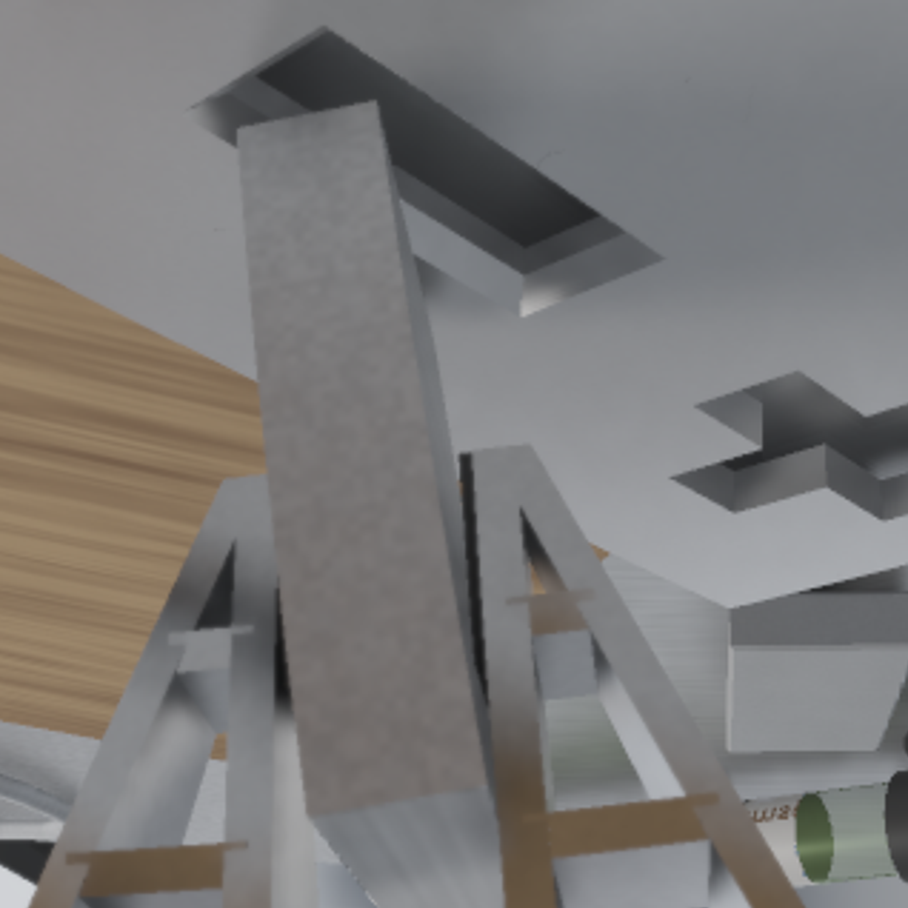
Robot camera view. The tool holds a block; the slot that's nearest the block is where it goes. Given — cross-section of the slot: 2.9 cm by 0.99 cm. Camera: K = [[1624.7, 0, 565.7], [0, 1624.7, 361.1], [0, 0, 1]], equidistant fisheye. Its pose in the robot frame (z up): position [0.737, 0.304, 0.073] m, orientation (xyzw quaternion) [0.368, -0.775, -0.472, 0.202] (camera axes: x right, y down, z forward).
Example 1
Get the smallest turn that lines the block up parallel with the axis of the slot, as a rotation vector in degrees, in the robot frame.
[-12, 5, 0]

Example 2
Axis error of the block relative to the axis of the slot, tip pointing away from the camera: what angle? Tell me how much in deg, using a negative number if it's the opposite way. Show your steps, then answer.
If it were straight, the block would be seen about 58° from end-on
It's seen about 53° from end-on
Its tail end leans 58 - 53 = 5° toward the camera, so its tip points away from the camera
Answer: 5

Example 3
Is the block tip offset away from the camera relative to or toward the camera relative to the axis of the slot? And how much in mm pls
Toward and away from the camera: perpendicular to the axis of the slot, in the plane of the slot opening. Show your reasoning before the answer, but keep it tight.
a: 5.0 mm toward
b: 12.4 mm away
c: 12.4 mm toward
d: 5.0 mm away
Tip at (344, 243), slot at (434, 189)
Gap along the axis ≈ 1.9 mm
Pushed straight in, it lands at (347, 220)
Its miss has a component of 40.5 px away from the camera
Scale that way ≈ 8.02 px/mm
Offset = 40.5 / 8.02 = 5.0 mm
Answer: d

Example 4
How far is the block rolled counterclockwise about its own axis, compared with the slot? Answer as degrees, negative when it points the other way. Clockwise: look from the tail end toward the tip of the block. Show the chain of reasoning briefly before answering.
Across its tip, its midline runs from (281, 256) to (407, 231)
Matched to the slot, that would run from (301, 275) to (389, 210)
So it's rolled about 37° clockwise
Answer: -37

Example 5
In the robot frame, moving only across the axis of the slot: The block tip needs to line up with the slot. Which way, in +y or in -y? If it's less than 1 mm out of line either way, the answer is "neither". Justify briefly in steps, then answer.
Move right ≈ 5.7 mm, along [-0.76, -0.66, 0.00]
Move away from the camera ≈ -5.1 mm, along [-0.66, 0.76, 0.00]
y: 5.7 × -0.66 + -5.1 × 0.76 = -7.6 mm
Answer: -y

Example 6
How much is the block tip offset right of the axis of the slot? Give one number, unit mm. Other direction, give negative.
-5.7

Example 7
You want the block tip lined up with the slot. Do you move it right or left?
Right

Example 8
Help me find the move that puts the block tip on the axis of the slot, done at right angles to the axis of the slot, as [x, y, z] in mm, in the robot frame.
[-1.0, -7.5, 0.0]

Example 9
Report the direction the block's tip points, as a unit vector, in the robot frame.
[0.08, 0.21, -0.97]

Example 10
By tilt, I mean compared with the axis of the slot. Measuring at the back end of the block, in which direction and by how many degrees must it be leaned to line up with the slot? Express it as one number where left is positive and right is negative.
+12°

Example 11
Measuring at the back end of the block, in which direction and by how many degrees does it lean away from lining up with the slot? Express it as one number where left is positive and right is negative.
-12°
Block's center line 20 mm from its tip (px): (379, 497)
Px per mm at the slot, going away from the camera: 8.3
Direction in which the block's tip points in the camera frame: [-0.18, -0.83, 0.53]
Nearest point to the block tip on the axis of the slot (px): (432, 212)
